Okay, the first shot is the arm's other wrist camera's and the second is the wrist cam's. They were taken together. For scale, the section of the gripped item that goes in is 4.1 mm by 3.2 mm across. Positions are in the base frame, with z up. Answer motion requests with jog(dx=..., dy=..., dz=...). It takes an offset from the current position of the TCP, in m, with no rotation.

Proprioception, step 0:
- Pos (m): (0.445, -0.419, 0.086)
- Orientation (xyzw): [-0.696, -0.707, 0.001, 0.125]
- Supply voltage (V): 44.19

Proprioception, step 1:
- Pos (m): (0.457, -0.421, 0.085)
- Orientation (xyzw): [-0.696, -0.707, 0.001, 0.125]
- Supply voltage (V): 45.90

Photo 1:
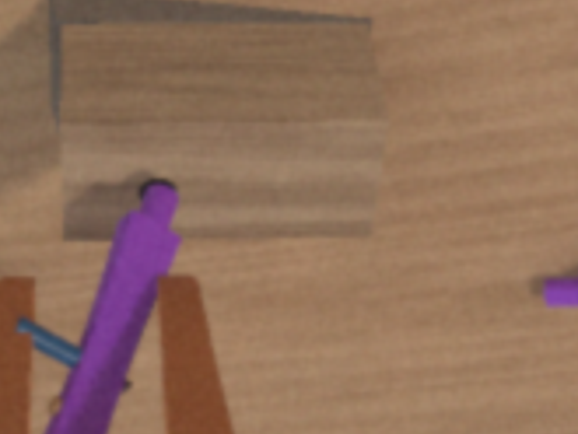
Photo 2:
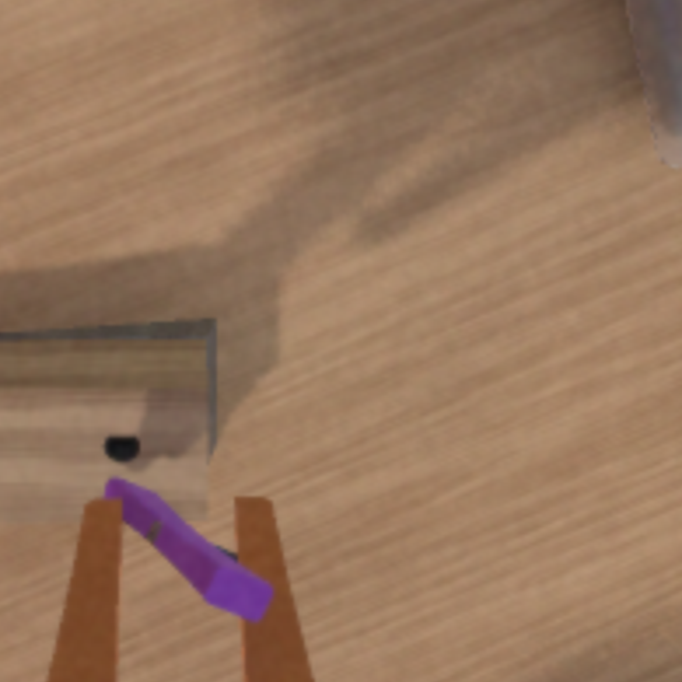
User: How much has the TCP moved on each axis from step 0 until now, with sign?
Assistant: (0.012, -0.002, -0.001)
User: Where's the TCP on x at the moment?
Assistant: 0.457 m
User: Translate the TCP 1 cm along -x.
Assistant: jog(dx=-0.010, dy=0.000, dz=0.000)
